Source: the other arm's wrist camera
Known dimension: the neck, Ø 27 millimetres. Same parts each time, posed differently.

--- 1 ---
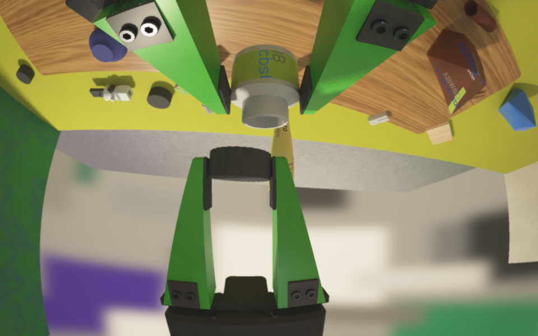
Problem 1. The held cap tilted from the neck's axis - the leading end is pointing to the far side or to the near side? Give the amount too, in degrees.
far side, 3 deg
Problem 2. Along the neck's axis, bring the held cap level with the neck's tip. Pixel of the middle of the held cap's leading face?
[241, 121]
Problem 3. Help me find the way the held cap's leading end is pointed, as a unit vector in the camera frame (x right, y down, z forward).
[0.04, -0.99, 0.14]
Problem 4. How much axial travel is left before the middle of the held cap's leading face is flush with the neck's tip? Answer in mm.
18.6 mm

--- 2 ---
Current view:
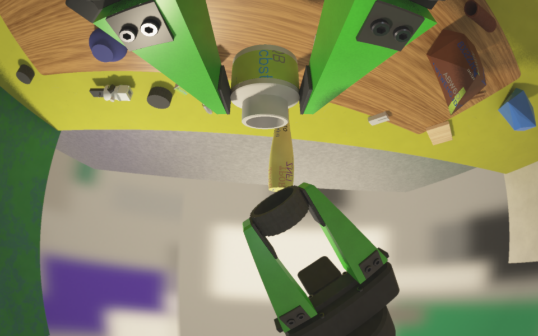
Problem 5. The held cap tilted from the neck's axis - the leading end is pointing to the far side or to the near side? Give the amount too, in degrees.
near side, 13 deg
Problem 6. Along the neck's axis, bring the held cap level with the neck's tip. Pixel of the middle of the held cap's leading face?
[273, 127]
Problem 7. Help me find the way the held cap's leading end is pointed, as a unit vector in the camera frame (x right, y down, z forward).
[-0.53, -0.84, -0.11]
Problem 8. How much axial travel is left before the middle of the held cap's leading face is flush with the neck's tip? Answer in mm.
45.1 mm

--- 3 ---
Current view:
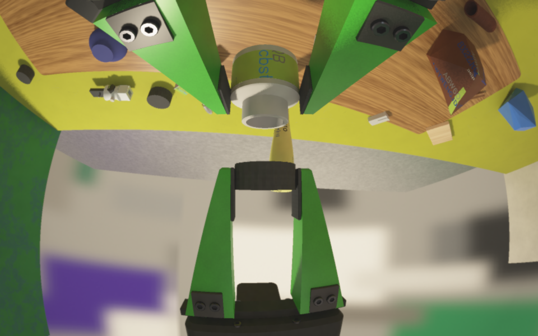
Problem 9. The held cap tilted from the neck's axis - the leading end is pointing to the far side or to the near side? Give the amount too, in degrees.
0 deg
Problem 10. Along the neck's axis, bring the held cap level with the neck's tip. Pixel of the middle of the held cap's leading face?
[265, 122]
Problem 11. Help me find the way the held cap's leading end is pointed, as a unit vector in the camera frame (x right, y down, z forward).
[0.00, -1.00, 0.09]
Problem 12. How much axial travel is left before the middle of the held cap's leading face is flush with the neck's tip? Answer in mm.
24.4 mm

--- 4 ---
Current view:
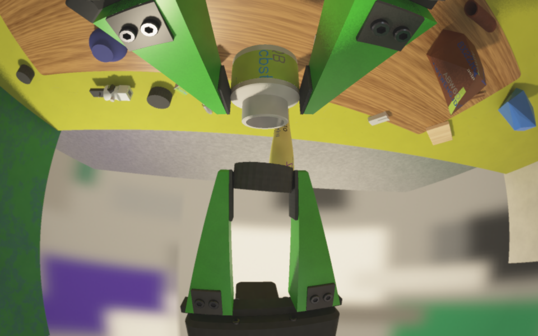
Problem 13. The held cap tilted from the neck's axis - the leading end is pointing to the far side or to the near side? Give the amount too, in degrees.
far side, 2 deg
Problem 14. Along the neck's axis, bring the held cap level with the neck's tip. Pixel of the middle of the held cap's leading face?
[263, 124]
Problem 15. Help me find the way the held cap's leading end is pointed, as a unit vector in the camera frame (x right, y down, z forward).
[0.08, -0.99, 0.11]
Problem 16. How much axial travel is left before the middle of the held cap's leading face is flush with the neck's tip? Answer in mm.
25.1 mm

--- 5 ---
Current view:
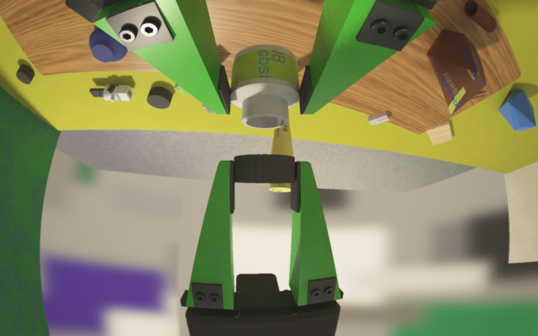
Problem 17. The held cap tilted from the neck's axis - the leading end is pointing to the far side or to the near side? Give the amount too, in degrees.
near side, 3 deg
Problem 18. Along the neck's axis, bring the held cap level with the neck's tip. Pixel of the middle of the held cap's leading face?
[264, 122]
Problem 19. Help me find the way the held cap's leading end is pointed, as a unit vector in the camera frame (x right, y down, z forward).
[0.01, -1.00, 0.04]
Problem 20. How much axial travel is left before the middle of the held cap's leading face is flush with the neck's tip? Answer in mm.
20.2 mm

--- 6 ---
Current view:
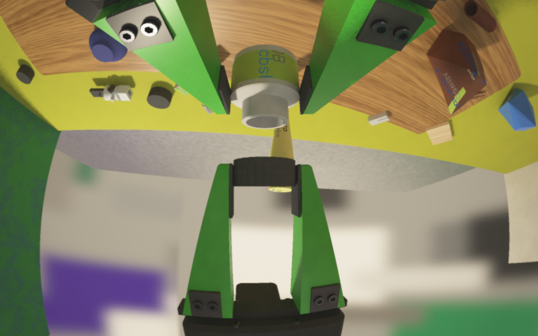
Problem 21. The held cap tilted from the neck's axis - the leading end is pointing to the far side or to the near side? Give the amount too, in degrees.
0 deg
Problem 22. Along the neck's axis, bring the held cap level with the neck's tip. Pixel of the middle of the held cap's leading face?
[264, 121]
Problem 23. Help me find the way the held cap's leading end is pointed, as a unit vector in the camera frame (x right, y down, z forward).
[0.00, -1.00, 0.09]
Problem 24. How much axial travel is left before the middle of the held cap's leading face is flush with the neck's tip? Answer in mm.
22.5 mm

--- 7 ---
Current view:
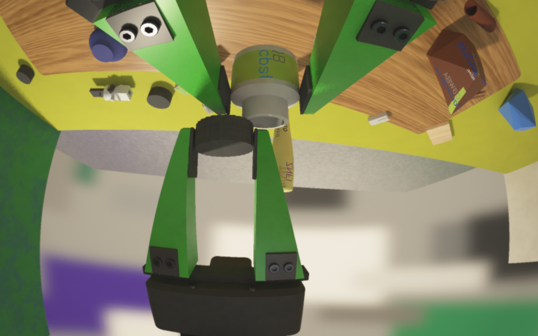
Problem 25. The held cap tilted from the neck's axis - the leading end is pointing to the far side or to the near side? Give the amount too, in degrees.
far side, 6 deg
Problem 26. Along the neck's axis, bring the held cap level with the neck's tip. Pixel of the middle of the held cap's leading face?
[224, 123]
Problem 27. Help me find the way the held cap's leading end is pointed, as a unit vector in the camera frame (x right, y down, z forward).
[-0.05, -0.98, 0.18]
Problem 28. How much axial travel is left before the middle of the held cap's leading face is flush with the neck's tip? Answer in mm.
2.0 mm
